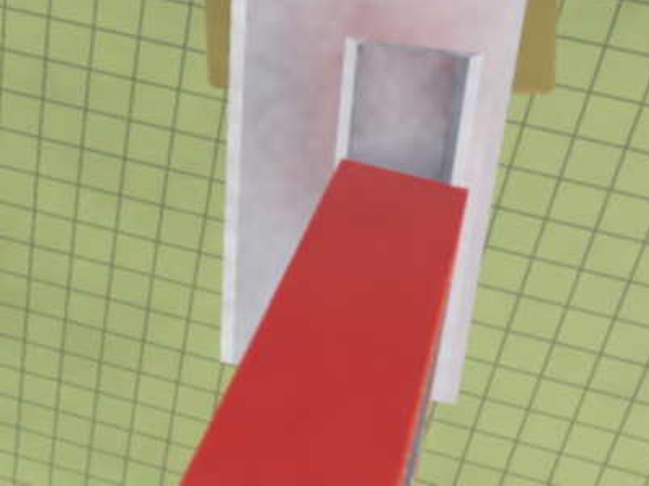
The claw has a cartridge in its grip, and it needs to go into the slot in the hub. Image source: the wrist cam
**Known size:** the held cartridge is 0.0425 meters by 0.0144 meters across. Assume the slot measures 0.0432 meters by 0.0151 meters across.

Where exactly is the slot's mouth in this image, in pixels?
(396, 190)
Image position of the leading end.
(383, 317)
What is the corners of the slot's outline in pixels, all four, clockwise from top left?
(356, 48), (470, 62), (432, 316), (332, 299)
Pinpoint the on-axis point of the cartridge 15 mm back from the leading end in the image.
(353, 410)
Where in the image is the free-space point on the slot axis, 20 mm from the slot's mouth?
(389, 283)
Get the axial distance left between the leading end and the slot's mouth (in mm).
23.0
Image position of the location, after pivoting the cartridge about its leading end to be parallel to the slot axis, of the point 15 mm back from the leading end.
(375, 416)
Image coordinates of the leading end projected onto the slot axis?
(387, 300)
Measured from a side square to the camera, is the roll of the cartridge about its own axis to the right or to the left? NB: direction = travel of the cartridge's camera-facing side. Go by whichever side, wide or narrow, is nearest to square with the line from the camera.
Left
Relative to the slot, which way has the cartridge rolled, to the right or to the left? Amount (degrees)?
1 deg right
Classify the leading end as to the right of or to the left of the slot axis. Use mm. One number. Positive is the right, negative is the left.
-0.4
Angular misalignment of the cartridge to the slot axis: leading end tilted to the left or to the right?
Right
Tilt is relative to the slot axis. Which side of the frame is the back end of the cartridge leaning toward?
Left
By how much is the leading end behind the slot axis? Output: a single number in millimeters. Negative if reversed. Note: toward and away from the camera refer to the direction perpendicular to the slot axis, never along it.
2.7
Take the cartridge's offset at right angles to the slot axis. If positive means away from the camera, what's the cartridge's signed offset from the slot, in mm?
+2.7 mm
